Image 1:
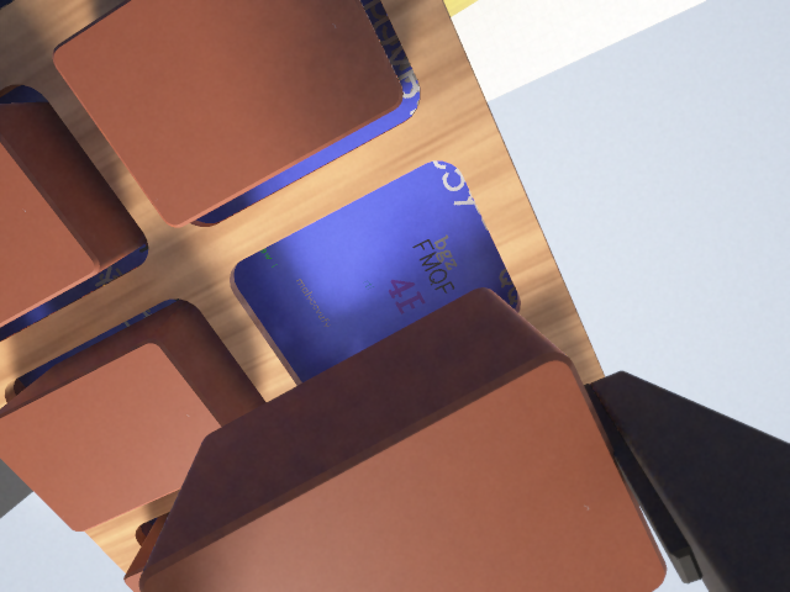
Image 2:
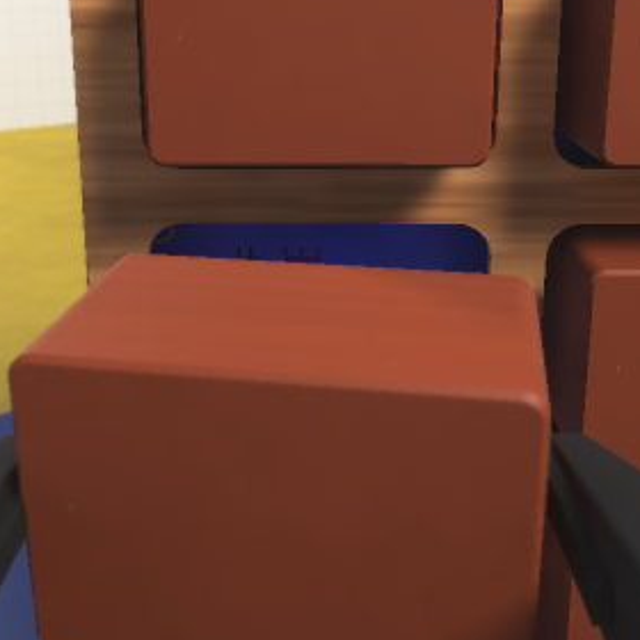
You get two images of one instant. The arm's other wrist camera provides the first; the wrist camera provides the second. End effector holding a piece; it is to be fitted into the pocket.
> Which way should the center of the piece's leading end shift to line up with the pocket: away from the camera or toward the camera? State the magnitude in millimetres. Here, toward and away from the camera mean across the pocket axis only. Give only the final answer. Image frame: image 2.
away, 12.8 mm

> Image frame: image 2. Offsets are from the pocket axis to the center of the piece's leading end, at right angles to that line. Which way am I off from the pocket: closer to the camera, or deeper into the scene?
Closer to the camera.

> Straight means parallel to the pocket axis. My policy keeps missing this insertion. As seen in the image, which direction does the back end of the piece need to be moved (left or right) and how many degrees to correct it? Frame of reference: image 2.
Right, 9 degrees

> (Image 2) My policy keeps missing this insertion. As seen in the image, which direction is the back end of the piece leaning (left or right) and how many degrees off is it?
Left, 9 degrees

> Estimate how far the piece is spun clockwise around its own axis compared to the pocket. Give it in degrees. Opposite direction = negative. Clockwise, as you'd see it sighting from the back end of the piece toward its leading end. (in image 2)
0

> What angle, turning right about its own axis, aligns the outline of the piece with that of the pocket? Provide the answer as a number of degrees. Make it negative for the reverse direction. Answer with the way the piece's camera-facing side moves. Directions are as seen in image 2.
0

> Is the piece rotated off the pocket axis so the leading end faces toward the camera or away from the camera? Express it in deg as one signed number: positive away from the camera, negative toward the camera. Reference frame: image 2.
-3

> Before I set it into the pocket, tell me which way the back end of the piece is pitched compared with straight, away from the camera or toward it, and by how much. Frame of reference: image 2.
Away from the camera by 3°
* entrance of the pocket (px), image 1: (376, 294)
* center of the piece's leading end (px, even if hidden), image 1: (395, 447)
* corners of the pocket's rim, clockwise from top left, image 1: (218, 272), (451, 150), (528, 315), (315, 412)
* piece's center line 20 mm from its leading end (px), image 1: (409, 518)
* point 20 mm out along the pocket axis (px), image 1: (372, 326)
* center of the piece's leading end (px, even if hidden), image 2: (320, 394)
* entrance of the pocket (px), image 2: (319, 340)
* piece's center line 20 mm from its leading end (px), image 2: (292, 474)
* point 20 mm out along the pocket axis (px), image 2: (319, 386)
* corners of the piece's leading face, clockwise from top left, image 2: (121, 255), (530, 279), (514, 528), (138, 492)
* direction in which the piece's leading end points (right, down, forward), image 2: [0.15, -0.28, 0.95]
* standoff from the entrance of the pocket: 48.3 mm
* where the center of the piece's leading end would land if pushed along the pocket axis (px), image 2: (321, 279)
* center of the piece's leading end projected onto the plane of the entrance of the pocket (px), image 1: (397, 333)
